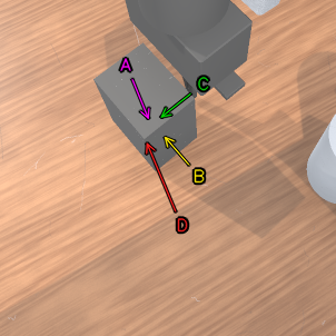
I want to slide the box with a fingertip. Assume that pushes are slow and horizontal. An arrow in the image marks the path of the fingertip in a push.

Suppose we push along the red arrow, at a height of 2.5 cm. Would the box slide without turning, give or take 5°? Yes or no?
No
